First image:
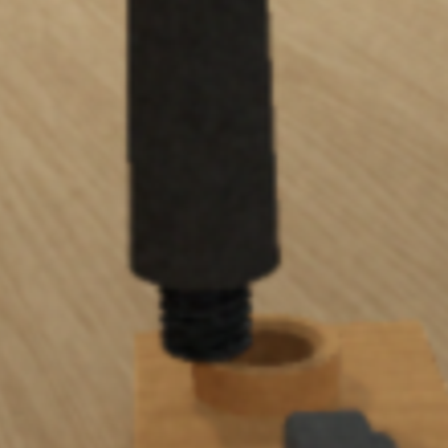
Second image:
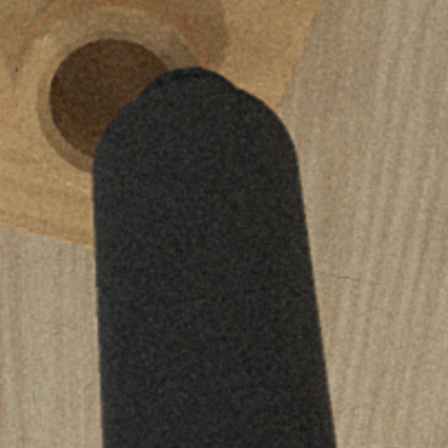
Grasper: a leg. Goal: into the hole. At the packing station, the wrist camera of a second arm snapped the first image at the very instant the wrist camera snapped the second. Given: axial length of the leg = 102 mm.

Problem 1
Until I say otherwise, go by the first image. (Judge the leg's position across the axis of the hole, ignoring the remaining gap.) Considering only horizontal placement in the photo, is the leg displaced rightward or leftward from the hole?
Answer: It's displaced leftward.
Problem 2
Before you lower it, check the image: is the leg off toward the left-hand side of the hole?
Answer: Yes
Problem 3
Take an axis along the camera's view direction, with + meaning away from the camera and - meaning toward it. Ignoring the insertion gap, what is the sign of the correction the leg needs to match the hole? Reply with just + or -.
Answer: +
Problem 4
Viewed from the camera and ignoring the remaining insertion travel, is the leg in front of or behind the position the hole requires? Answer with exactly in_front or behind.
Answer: in_front
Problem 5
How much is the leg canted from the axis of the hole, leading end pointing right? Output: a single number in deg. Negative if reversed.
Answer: 0
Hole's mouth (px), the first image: (266, 341)
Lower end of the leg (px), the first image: (206, 345)
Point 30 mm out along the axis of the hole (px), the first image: (264, 171)
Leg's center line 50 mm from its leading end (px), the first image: (198, 51)
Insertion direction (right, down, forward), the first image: [0.06, 0.89, 0.44]
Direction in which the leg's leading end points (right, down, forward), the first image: [0.06, 0.89, 0.44]
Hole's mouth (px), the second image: (113, 107)
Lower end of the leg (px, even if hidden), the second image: (190, 124)
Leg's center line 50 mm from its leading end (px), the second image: (210, 344)
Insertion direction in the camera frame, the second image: [-0.04, -0.66, 0.75]
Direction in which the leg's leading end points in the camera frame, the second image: [-0.04, -0.66, 0.75]
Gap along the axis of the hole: 0.1 mm
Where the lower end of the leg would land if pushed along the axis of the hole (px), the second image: (190, 123)
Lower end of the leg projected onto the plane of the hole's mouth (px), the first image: (206, 346)
